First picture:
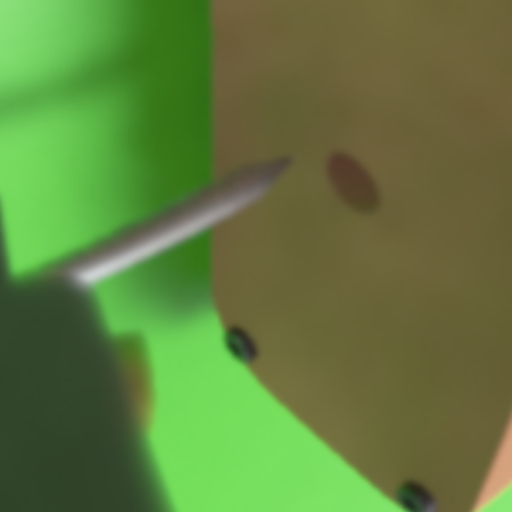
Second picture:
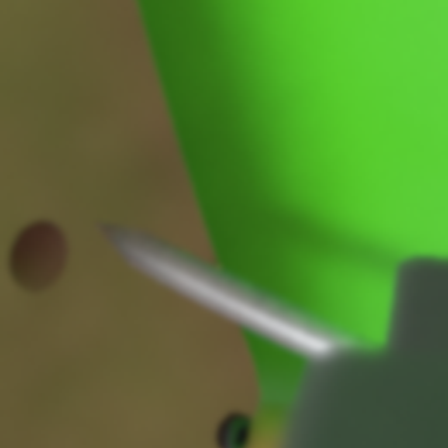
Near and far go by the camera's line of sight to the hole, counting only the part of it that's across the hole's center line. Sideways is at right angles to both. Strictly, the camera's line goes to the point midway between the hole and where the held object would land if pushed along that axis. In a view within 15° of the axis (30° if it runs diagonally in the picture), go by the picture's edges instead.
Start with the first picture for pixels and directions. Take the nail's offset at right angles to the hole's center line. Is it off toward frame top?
Yes
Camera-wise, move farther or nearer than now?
Nearer
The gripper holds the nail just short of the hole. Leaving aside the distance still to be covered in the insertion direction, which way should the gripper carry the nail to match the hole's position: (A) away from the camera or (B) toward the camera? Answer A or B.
B
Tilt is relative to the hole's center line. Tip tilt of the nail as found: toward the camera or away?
As found, the tip is tilted 10° away from the camera.
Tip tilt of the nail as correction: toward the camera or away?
As correction, the tip should be tilted 10° toward the camera.
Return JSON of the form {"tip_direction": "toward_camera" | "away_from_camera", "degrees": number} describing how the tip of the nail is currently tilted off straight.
{"tip_direction": "away_from_camera", "degrees": 10}
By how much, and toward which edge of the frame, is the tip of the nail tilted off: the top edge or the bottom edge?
2° toward the bottom edge
